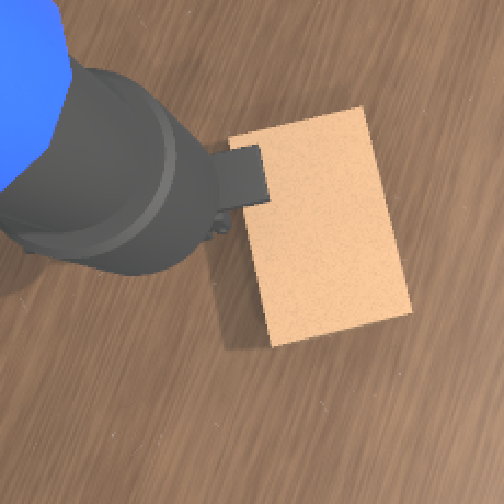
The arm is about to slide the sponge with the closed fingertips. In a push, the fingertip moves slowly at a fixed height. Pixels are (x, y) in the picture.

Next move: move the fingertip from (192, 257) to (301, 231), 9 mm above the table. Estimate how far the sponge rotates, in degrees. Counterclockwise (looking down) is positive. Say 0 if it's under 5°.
0
